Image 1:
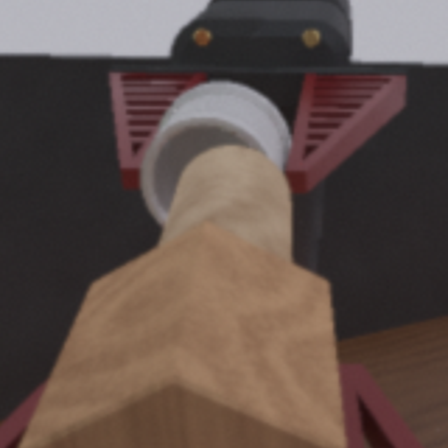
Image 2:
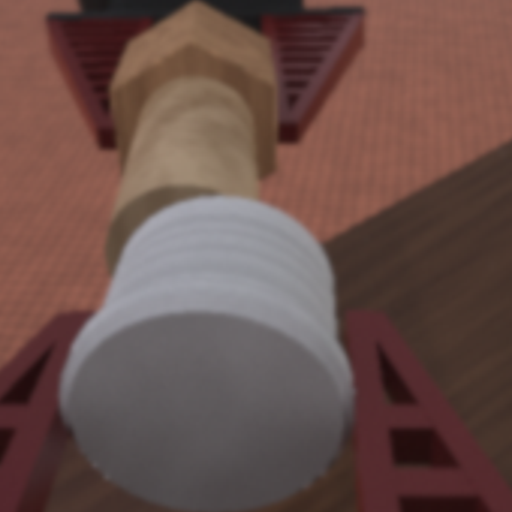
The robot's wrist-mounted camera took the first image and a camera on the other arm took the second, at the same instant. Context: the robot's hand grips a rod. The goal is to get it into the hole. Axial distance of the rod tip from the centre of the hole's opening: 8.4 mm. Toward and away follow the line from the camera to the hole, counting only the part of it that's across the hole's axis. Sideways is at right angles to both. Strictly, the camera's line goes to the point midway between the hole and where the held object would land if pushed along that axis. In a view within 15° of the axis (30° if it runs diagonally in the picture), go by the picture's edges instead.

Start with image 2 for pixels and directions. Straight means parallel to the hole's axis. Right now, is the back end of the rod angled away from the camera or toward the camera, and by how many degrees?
Away from the camera, 3 degrees
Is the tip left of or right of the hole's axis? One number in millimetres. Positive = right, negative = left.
-6.4
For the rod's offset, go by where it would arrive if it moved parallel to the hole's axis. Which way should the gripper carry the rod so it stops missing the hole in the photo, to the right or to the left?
It should carry it to the right.
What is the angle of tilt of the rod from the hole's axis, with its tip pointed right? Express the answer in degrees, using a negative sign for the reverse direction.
4
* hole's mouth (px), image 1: (208, 185)
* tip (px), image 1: (233, 200)
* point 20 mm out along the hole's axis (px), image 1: (189, 224)
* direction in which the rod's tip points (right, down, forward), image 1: [0.00, -0.53, 0.85]
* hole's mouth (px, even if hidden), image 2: (225, 291)
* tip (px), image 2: (184, 255)
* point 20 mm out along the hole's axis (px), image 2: (236, 216)
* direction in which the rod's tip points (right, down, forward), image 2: [0.08, 0.49, -0.87]
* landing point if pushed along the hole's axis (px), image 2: (176, 289)
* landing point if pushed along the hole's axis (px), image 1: (239, 185)
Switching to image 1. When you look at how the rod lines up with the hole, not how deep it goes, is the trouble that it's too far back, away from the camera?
No
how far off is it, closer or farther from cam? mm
closer, 2.9 mm
